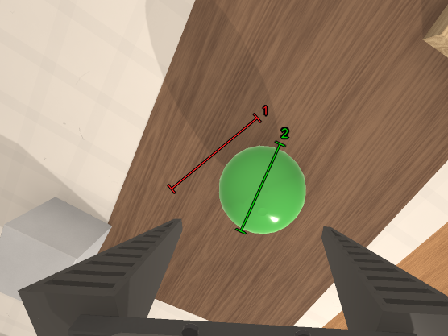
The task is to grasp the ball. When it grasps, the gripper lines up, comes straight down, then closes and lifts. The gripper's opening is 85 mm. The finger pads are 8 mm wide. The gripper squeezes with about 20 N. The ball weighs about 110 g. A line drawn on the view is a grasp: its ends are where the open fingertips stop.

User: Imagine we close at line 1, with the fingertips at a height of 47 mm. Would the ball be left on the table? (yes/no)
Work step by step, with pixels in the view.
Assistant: Open fingertips: (171, 188) and (257, 117)
Way in: clear.
Between the pads: nothing. They close 11 mm to the side of it.
Answer: yes
